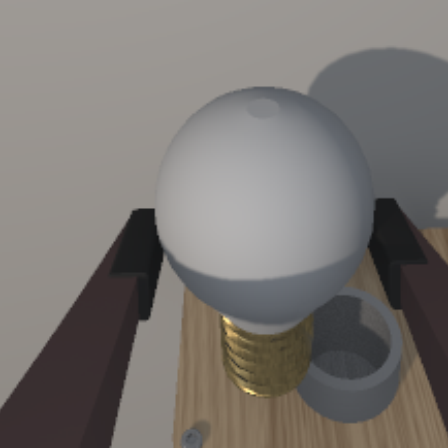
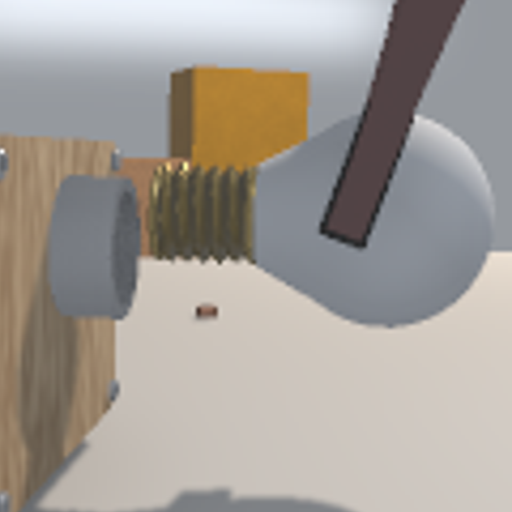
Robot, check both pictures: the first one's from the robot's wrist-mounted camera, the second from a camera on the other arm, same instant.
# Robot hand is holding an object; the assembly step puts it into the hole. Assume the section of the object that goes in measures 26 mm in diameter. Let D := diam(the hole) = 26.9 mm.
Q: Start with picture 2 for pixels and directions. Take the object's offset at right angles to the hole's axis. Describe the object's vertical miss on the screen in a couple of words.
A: Too far up
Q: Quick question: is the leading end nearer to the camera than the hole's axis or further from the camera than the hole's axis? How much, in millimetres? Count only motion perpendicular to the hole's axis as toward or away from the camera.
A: 23.0 mm further
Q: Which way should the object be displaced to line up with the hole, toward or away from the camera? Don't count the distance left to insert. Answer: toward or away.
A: toward
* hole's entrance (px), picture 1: [345, 334]
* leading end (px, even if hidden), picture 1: [266, 354]
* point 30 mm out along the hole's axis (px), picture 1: [348, 260]
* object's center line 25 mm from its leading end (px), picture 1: [265, 292]
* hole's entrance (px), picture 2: [126, 248]
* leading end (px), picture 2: [157, 212]
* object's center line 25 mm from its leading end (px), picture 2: [254, 215]
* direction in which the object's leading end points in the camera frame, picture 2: [-1.00, -0.03, 0.09]
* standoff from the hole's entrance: 2.8 mm
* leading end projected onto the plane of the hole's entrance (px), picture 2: [146, 211]
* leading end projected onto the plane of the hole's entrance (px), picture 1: [267, 361]
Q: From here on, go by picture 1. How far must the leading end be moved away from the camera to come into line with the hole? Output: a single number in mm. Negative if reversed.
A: 9.7
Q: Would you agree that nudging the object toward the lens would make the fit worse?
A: Yes
